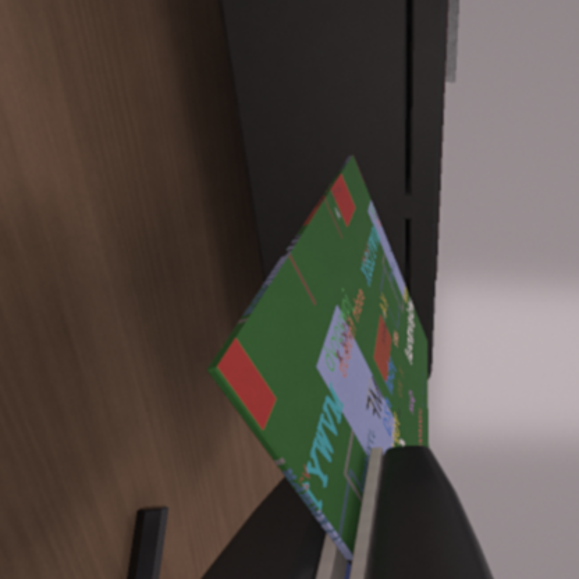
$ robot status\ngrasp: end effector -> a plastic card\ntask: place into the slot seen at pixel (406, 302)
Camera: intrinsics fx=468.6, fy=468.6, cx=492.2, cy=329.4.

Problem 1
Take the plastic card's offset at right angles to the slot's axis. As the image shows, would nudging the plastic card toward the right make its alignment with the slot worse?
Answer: No
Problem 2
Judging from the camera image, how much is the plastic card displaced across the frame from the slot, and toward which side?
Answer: 5.9 mm toward the left
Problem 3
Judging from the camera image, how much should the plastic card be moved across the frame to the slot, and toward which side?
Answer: 5.9 mm toward the right
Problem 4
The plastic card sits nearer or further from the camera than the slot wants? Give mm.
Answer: Nearer, 21.7 mm.
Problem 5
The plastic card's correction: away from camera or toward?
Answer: Away from the camera.
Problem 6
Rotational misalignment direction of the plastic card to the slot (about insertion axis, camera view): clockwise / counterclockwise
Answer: counterclockwise
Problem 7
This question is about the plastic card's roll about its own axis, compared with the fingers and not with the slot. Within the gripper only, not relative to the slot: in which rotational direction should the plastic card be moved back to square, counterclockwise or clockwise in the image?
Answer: Clockwise
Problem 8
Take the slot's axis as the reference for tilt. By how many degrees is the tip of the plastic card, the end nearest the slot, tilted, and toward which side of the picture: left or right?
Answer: 2° to the left
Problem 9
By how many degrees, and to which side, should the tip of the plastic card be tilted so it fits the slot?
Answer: 2° to the right
